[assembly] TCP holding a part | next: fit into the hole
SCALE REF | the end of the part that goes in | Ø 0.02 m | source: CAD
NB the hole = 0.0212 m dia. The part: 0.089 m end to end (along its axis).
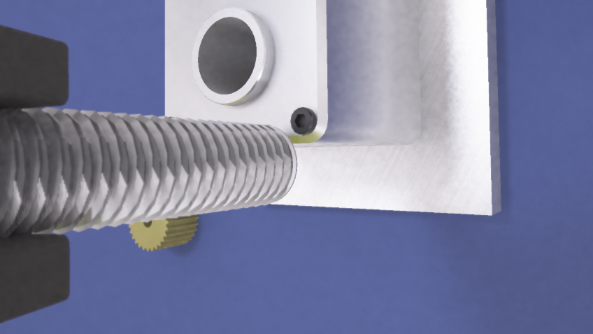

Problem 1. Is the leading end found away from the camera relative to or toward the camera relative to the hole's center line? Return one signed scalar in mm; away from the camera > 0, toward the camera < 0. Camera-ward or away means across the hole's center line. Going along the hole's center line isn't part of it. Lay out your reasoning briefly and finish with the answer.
Leading end at [266, 164], hole at [226, 55]
Gap along the axis ≈ 3.2 mm
Pushed straight in, it lands at [274, 163]
Its miss has a component of 59.0 px toward the camera
Scale that way ≈ 2.97 px/mm
Offset = 59.0 / 2.97 = 19.9 mm
=> -19.9
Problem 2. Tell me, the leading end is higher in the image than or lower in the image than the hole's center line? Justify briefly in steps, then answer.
Leading end at [266, 164], hole at [226, 55]
Gap along the axis ≈ 3.2 mm
Pushed straight in, it lands at [274, 163]
Its miss has a component of 102.1 px down in the image
Scale that way ≈ 3.83 px/mm
Offset = 102.1 / 3.83 = 26.7 mm
=> Lower
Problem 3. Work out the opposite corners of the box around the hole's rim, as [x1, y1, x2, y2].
[198, 16, 256, 94]
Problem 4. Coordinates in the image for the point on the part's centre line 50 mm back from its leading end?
[78, 169]
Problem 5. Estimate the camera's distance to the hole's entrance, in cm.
14.2 cm
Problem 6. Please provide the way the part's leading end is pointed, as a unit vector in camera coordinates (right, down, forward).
[0.54, 0.04, 0.84]
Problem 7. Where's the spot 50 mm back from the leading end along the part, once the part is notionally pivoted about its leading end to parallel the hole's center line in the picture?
[79, 171]
